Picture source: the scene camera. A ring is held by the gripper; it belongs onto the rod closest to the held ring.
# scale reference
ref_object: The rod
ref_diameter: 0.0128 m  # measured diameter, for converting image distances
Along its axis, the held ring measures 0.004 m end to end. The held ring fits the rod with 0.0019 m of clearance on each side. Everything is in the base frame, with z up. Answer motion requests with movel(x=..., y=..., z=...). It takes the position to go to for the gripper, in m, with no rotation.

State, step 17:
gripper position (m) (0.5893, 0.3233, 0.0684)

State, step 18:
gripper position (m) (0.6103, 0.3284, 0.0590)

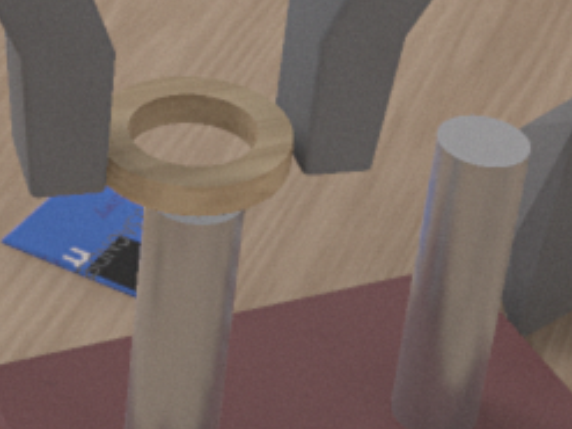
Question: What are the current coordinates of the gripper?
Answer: (0.6103, 0.3284, 0.0590)

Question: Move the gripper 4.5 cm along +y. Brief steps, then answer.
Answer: Now at (0.6103, 0.3284, 0.0590)
Move by (0.0000, 0.0450, 0.0000)
x: 0.6103 + 0.0000 = 0.6103
y: 0.3284 + 0.0450 = 0.3734
z: 0.0590 + 0.0000 = 0.0590
Answer: movel(x=0.6103, y=0.3734, z=0.0590)
